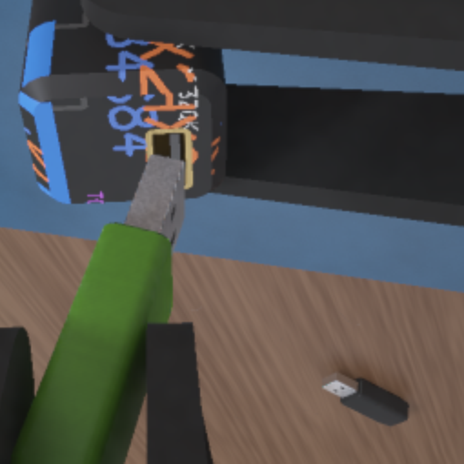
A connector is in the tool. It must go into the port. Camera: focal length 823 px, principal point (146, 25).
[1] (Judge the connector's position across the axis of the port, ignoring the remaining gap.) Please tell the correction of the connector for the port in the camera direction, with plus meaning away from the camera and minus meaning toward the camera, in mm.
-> +9.8 mm
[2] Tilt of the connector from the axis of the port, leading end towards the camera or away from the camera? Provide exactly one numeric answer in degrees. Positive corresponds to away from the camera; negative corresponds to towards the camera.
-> 0
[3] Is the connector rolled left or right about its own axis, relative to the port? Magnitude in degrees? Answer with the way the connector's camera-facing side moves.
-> 1° right
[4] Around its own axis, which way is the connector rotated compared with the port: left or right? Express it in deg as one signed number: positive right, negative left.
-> 1
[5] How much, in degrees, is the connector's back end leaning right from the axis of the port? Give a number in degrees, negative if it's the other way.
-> -18
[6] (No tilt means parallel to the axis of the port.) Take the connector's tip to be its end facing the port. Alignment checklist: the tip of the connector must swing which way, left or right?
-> left
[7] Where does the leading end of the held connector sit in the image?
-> (168, 185)
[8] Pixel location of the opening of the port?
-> (169, 160)
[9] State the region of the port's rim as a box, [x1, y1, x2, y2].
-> [151, 132, 187, 186]
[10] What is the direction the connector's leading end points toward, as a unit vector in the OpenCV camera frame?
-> [0.29, -0.65, 0.70]
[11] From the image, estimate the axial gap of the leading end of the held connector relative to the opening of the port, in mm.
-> 12.1
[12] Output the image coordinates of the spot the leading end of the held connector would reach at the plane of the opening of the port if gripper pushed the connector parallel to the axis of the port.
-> (165, 115)
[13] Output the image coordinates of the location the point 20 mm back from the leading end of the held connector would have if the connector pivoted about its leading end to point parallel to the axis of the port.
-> (174, 331)
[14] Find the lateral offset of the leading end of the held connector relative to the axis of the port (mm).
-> 9.8
